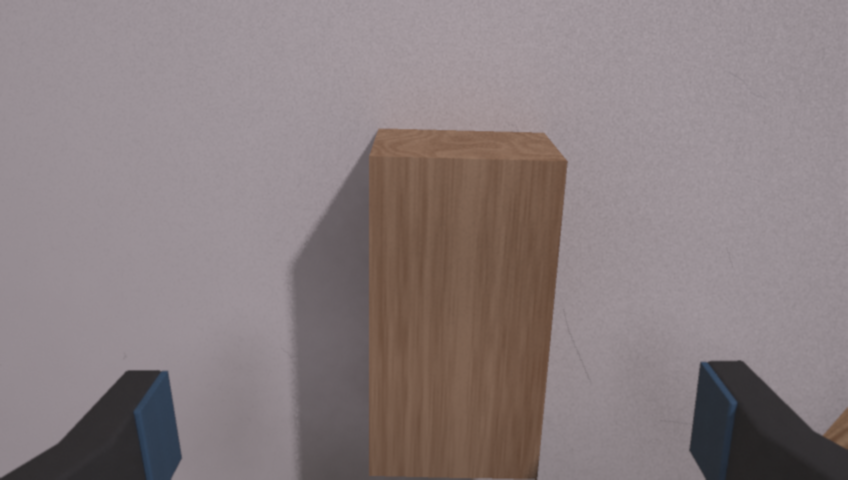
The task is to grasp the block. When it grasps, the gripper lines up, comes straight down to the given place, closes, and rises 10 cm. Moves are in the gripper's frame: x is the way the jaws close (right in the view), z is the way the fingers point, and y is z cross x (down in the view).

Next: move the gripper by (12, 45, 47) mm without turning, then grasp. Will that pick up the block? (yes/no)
yes

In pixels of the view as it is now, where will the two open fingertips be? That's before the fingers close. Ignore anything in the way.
(294, 456) and (659, 451)

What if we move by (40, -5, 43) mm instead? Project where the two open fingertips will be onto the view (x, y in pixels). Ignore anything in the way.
(387, 298) and (794, 291)

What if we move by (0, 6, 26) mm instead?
(216, 373) and (651, 366)
